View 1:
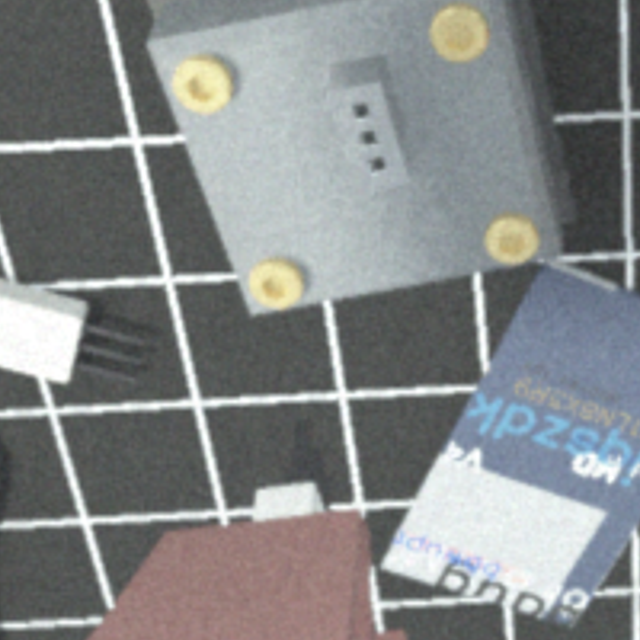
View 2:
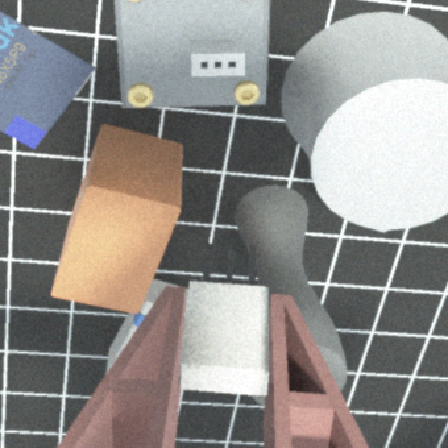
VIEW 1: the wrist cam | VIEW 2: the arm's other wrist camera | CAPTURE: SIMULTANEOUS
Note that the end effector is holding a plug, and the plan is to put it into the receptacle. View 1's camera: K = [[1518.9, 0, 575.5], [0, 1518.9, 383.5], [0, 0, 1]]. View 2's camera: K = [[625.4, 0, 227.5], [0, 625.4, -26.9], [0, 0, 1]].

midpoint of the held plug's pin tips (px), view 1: (316, 452)
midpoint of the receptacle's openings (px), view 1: (368, 139)
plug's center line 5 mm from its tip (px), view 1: (310, 495)
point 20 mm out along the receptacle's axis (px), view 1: (354, 225)
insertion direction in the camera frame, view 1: [-0.04, -0.59, 0.81]
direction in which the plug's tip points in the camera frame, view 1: [-0.04, -0.67, 0.75]
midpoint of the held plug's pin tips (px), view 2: (231, 246)
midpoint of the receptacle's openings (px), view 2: (218, 65)
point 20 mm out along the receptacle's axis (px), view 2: (221, 111)
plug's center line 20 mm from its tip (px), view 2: (224, 361)
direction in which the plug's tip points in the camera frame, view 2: [0.05, -0.35, 0.93]
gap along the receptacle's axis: 58.5 mm
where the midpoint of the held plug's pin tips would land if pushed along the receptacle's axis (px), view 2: (218, 64)
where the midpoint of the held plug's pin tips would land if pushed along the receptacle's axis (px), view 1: (366, 139)
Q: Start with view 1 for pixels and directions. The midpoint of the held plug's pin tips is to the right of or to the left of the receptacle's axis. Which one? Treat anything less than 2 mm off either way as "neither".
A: neither
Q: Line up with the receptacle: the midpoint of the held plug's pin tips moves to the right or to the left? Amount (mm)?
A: right, 0.2 mm
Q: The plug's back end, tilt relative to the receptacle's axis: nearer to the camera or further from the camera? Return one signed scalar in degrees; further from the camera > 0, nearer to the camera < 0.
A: 6
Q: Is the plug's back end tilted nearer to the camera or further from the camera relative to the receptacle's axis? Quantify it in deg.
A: further, 6°
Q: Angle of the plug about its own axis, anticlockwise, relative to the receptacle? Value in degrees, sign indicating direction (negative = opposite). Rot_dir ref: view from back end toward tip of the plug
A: -2
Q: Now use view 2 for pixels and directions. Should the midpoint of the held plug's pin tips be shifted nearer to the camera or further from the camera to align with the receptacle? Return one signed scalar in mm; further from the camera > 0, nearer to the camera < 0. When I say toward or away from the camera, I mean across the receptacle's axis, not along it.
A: 0.2
